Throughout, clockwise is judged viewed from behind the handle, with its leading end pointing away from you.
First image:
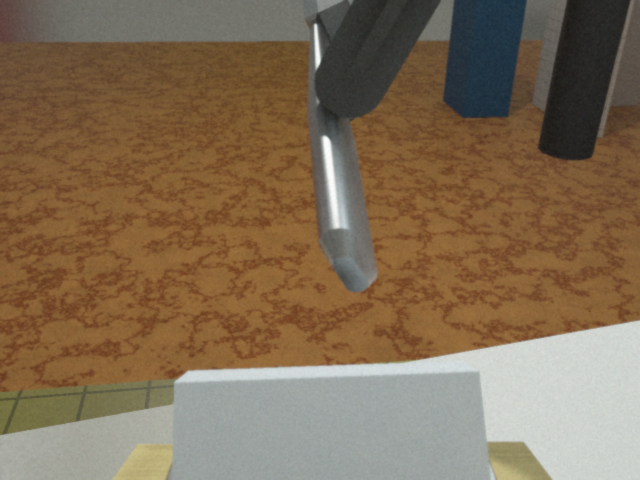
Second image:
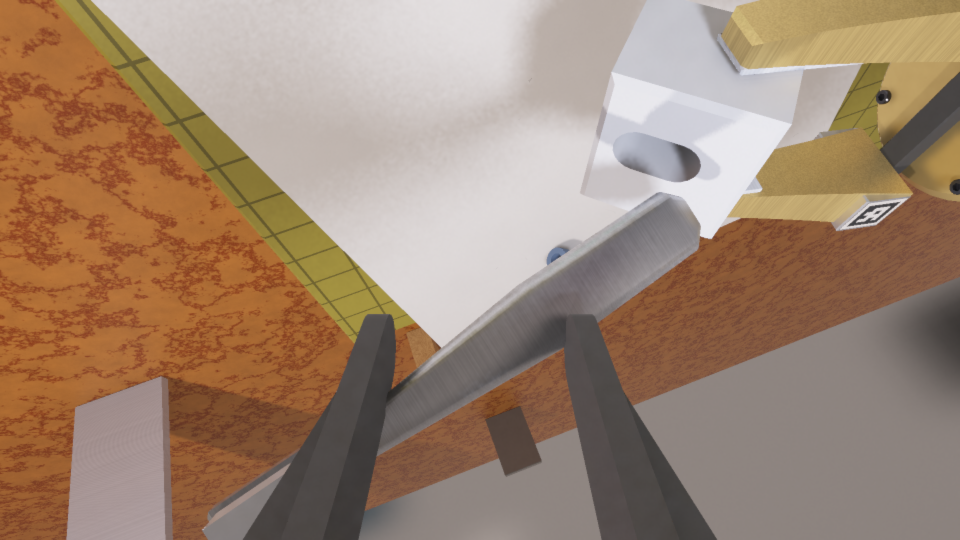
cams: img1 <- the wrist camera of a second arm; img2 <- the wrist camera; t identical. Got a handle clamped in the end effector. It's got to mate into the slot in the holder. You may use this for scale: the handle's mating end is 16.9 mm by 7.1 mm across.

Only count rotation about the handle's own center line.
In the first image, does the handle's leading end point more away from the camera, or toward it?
toward
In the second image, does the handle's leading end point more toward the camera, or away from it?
away
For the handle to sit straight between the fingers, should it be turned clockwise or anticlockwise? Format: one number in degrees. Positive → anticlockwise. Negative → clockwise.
24
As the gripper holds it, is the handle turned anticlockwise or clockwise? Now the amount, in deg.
clockwise, 24°
